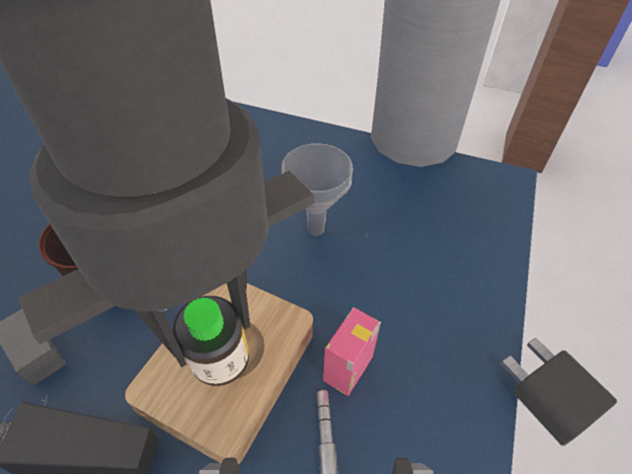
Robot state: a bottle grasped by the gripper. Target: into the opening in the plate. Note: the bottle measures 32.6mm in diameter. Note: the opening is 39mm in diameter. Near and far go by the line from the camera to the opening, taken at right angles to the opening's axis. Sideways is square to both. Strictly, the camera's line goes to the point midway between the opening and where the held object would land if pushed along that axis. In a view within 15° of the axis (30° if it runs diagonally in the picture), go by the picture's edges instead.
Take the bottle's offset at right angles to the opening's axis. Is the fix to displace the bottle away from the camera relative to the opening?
Yes
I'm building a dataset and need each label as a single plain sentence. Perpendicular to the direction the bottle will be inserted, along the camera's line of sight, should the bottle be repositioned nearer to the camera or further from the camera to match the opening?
It should be repositioned further from the camera.
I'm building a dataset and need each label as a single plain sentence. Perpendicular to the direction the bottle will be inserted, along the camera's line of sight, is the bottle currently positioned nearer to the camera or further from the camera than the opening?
It is positioned nearer to the camera.
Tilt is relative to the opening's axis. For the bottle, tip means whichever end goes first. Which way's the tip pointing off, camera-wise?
Away from the camera.
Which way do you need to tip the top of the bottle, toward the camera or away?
away
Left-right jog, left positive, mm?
-7.1 mm
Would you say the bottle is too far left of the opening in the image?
Yes
